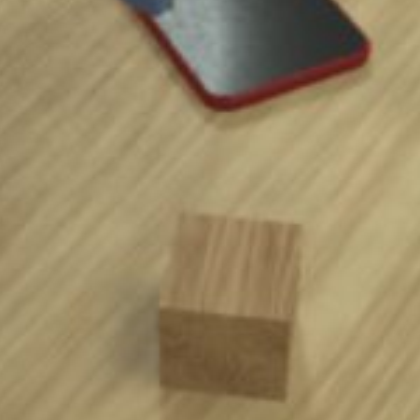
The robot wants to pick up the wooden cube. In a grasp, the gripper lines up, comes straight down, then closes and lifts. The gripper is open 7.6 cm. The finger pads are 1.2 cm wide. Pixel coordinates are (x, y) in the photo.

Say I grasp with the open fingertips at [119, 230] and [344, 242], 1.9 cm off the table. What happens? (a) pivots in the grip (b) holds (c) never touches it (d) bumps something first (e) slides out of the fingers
c
